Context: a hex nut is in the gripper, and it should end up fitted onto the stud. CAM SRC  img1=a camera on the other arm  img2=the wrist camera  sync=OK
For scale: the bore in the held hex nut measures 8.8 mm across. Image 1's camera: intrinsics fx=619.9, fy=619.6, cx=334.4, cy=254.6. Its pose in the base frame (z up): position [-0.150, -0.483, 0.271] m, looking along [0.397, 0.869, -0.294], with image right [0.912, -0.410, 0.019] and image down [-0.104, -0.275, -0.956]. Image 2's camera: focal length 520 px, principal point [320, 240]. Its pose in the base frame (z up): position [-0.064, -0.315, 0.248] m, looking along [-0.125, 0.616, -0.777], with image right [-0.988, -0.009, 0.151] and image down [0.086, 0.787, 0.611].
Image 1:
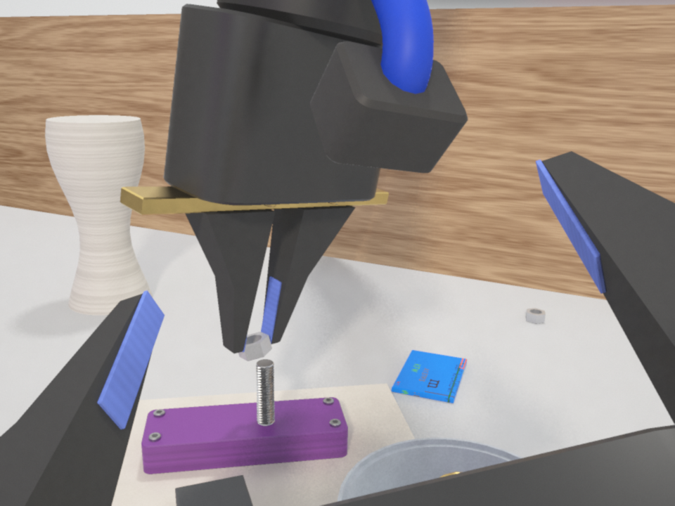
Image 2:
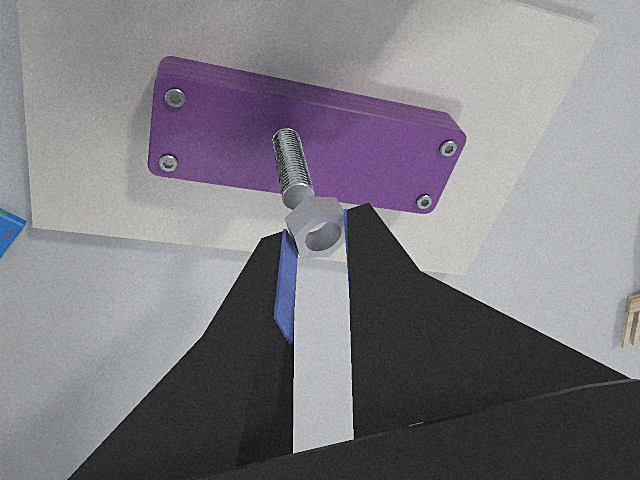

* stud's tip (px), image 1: [264, 362]
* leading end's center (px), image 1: [256, 353]
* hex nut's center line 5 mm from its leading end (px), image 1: [253, 343]
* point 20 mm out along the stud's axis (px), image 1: [264, 320]
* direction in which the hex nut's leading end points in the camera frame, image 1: [0.23, 0.93, 0.29]
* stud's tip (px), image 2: [298, 197]
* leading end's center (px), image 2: [312, 218]
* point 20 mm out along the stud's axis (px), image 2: [310, 251]
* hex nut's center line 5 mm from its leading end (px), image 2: [320, 231]
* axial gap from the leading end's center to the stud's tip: 4 mm
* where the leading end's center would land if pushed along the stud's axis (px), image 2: [310, 209]
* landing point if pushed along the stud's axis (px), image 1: [256, 360]

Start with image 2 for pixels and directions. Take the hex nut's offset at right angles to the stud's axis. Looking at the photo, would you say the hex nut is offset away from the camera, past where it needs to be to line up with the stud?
Yes

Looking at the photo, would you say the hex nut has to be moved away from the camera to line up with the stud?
No

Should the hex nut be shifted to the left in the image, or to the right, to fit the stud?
It should be shifted to the left.

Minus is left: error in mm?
2 mm

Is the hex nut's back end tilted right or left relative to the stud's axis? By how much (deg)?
12 degrees right

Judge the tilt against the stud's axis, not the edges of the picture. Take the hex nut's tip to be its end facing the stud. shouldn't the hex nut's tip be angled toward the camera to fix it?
no

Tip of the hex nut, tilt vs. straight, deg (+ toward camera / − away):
8°
